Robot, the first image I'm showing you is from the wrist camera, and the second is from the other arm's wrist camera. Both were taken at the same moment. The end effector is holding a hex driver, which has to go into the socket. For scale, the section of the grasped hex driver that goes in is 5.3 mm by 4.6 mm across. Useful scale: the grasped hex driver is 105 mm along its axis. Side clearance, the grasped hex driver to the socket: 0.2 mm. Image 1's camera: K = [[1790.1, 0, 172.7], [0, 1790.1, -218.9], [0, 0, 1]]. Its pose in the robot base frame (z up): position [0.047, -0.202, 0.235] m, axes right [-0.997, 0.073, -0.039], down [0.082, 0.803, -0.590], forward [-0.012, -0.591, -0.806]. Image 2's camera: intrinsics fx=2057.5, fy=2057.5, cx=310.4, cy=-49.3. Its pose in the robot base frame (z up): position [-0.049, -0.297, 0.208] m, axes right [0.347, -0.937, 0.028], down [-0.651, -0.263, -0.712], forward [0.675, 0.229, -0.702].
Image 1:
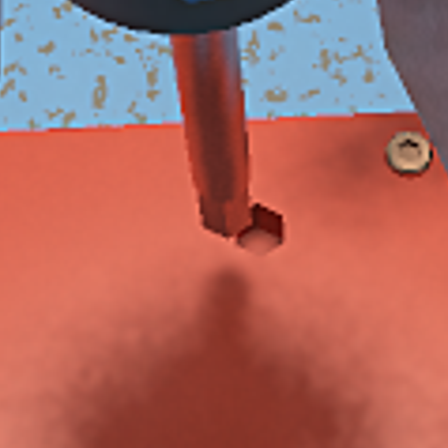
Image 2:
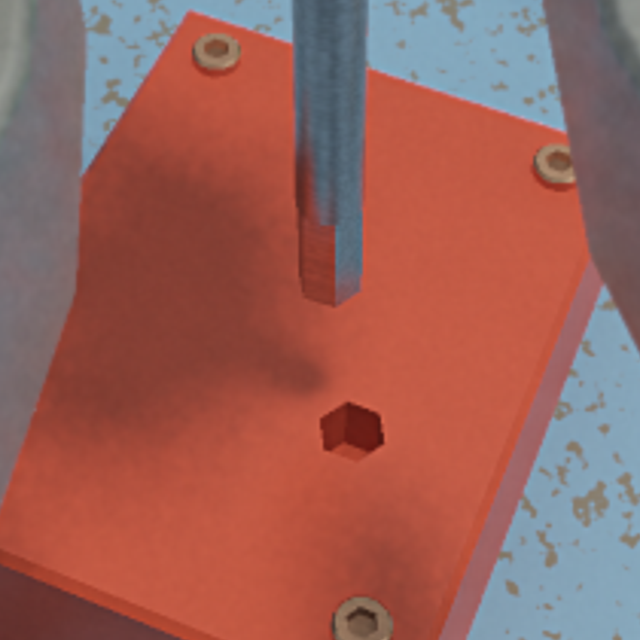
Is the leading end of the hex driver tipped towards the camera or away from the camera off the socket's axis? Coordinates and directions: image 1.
Away
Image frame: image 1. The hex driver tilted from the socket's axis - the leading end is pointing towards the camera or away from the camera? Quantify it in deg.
Away, 3°
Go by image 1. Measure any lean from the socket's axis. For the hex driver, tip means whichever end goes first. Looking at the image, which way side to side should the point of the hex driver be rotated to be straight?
Left
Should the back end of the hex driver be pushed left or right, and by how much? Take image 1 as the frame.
Right, 2°
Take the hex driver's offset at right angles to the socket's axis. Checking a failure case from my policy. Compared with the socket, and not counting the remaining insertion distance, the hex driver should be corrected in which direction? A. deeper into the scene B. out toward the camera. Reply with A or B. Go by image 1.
A
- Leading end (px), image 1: (226, 213)
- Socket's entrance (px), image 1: (258, 230)
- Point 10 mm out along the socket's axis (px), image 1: (258, 189)
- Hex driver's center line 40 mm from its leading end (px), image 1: (202, 28)
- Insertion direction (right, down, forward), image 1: [0.04, 0.59, 0.81]
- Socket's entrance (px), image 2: (352, 431)
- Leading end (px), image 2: (329, 284)
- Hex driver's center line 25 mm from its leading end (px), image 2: (330, 56)
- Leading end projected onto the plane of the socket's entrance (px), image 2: (324, 383)
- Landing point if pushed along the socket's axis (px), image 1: (228, 268)
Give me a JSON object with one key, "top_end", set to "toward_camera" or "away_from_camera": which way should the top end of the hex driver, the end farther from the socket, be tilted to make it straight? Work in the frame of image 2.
{"top_end": "toward_camera"}
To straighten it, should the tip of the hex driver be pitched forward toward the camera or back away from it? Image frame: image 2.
The tip should be pitched back away from the camera.
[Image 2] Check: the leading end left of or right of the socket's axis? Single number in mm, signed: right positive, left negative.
-2.6
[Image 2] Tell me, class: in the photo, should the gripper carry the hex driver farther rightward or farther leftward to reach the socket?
It should carry it farther rightward.
